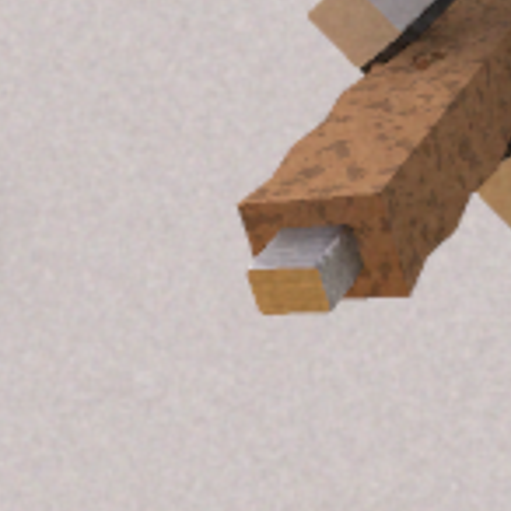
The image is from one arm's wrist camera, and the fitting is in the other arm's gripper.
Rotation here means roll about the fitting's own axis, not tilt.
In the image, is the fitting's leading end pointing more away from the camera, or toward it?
toward

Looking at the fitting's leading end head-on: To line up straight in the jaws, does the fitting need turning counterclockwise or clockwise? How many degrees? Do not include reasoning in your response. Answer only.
31° counterclockwise
